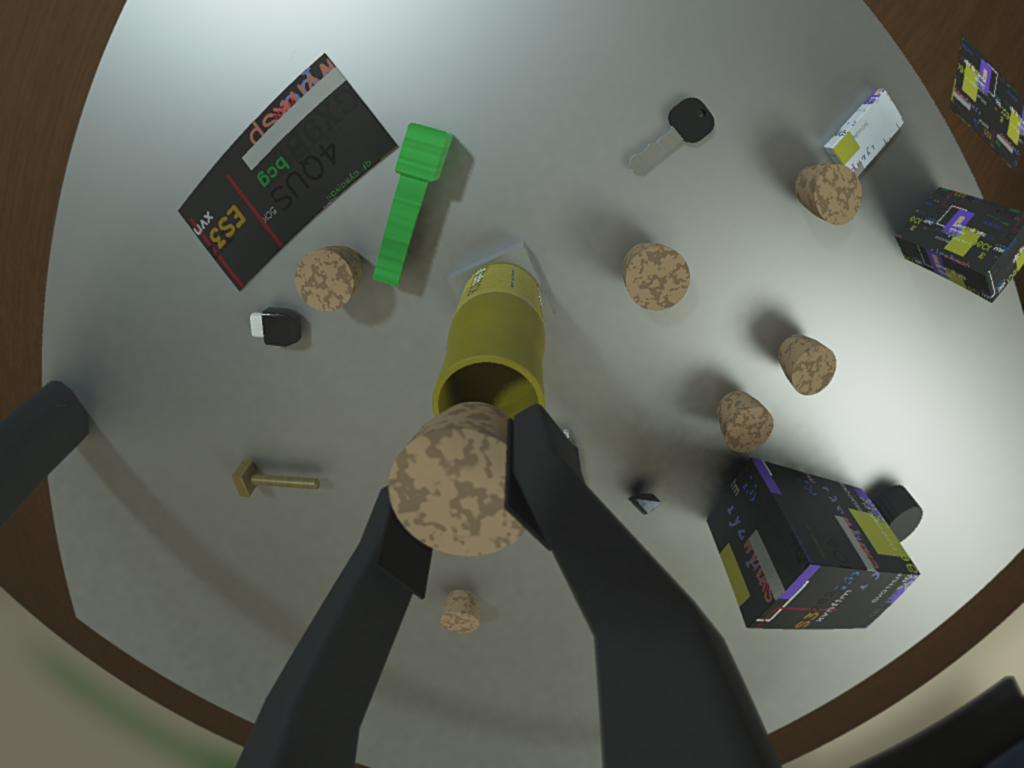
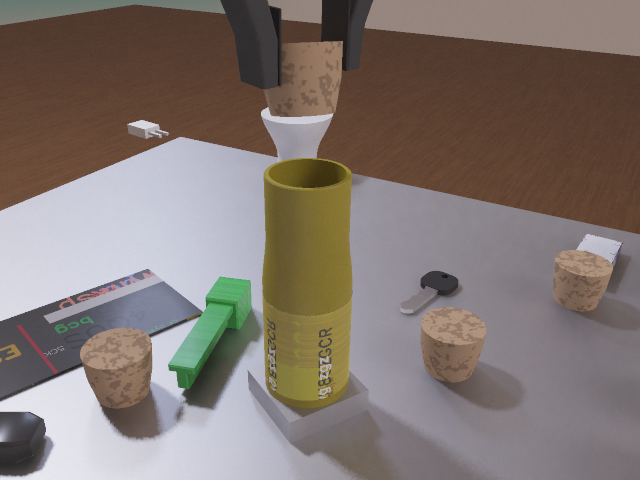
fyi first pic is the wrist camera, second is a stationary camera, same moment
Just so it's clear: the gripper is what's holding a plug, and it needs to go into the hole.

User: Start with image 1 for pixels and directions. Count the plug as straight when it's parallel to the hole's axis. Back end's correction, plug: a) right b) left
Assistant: a

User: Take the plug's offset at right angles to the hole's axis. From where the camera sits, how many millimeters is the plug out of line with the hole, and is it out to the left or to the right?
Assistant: 1.8 mm, to the left

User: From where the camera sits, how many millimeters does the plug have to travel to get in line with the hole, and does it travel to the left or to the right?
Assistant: 1.8 mm, to the right

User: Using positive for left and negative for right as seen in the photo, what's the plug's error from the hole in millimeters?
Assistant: +1.8 mm

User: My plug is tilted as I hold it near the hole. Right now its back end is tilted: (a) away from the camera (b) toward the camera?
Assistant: b

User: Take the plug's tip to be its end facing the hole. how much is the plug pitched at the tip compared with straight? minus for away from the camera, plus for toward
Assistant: -11°

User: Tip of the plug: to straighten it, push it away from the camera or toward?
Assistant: Toward

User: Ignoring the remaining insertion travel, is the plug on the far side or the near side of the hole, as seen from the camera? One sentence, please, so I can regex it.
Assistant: It is on the near side.

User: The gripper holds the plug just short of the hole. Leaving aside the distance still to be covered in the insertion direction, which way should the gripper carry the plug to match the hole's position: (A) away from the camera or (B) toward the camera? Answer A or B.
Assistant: A

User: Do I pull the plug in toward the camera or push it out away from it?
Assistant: Push it out away from the camera, 2.0 mm.
